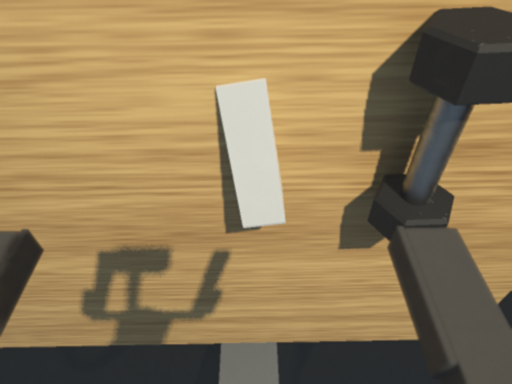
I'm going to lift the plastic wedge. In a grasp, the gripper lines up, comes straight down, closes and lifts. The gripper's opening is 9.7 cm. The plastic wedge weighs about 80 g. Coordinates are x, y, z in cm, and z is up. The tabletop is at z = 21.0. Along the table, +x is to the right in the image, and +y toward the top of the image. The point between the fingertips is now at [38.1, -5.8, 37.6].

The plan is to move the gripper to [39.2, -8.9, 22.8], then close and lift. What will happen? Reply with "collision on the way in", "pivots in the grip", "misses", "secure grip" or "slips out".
misses

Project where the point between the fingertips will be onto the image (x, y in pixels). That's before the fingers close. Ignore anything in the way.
[252, 81]

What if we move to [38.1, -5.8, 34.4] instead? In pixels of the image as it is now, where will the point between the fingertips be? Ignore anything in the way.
[220, 162]

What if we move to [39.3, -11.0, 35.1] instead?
[255, 263]
